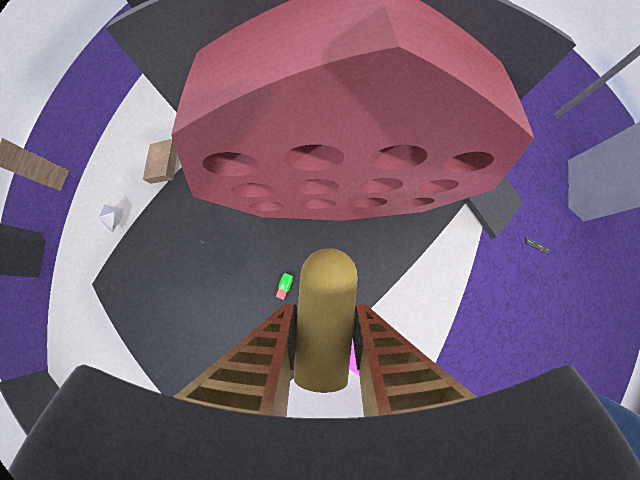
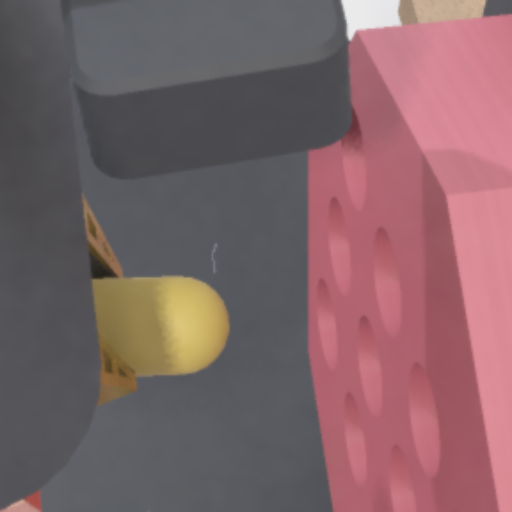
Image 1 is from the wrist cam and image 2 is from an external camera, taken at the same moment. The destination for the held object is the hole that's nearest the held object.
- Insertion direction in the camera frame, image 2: [0.98, -0.13, 0.16]
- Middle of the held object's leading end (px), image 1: (330, 248)
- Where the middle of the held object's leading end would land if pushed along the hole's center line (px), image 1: (327, 158)
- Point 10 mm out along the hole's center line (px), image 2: (341, 288)
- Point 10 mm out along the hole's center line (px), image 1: (314, 182)
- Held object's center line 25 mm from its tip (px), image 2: (109, 327)
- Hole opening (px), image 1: (313, 159)

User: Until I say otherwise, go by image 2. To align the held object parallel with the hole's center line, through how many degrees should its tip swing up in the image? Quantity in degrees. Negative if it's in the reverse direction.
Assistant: 5
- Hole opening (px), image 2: (387, 282)
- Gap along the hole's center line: 35.7 mm

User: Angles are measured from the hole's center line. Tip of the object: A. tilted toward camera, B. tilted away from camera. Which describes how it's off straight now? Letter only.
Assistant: A

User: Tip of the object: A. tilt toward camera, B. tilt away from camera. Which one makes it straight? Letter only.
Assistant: B
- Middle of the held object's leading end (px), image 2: (228, 323)
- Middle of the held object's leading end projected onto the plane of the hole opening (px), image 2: (392, 303)

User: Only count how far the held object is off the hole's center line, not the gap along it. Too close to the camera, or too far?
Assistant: Too close.

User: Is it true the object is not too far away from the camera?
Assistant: Yes

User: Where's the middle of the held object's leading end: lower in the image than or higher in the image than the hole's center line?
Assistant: Lower

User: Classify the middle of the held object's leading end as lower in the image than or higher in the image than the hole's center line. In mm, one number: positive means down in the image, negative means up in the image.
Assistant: 4.5
